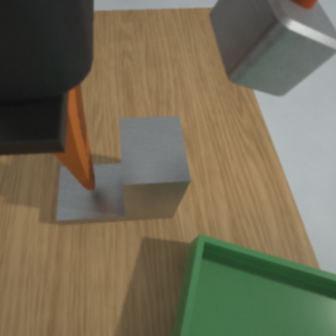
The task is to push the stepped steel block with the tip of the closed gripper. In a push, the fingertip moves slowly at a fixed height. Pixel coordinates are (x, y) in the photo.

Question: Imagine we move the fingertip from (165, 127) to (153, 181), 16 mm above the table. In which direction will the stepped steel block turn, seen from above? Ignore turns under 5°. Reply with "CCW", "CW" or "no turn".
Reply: CW
